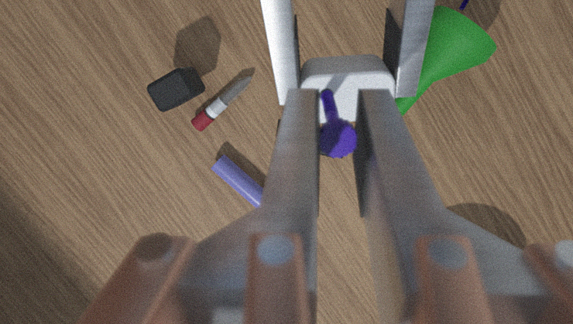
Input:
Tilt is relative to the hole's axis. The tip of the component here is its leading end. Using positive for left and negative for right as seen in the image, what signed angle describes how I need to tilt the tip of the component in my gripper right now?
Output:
-2.0°
